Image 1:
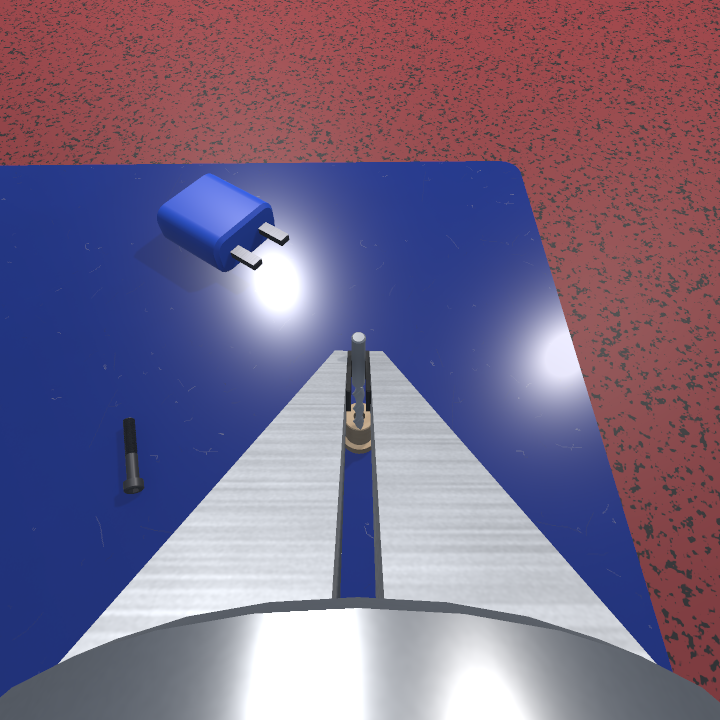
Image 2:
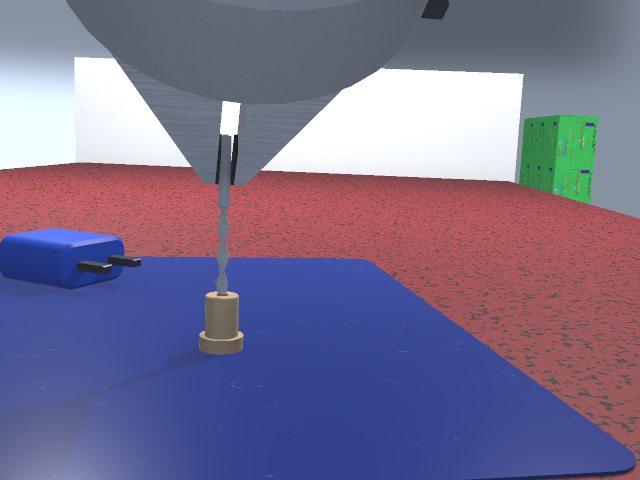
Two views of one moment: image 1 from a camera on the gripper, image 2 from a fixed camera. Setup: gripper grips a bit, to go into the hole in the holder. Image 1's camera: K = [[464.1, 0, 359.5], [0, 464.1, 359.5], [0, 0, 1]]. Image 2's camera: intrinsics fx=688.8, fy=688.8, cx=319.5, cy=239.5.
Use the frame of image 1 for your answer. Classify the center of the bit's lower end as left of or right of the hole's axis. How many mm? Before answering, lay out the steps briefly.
Lower end at (358, 425), hole at (359, 416)
Gap along the axis ≈ 1.5 mm
Pushed straight in, it lands at (358, 426)
Its miss has a component of 1.1 px left
Scale that way ≈ 2.47 px/mm
Offset = 1.1 / 2.47 = 0.4 mm
Answer: Left, 0.4 mm
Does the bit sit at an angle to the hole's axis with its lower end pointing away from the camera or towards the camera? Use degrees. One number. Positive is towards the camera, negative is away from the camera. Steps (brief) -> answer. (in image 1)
If it were straight, the bit would be seen about 24° from end-on
It's seen about 26° from end-on
Its top leans 26 - 24 = 2° away from the camera, so its lower end points towards the camera
Answer: 2
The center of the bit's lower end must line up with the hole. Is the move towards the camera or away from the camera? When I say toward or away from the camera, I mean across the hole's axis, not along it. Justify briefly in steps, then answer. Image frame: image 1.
Image 1: lower end at (358, 425), hole at (359, 416)
Image 2: lower end at (221, 293), hole at (222, 294)
Let g be the gap along the axis, d the offset away from image 1's camera, and s the offset to the right in image 1
s ≈ -0.4 mm
In image 1 it looks -3.6 mm out along the axis: 0.42 g + 0.91 d = -3.6
In image 2 it looks 0.4 mm out along the axis: 0.97 g + 0.23 d + 0.01 s = 0.4
Solving: g = 1.5 mm, d = -4.7 mm
Answer: Away
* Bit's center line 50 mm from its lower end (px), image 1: (358, 353)
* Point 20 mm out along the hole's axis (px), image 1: (359, 393)
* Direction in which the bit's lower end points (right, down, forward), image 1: [0.00, 0.56, 0.83]
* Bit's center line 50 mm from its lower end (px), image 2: (225, 158)
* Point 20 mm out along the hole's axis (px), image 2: (223, 242)
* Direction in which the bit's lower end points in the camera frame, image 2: [-0.04, 0.99, 0.11]
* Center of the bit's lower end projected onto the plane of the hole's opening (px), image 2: (221, 297)
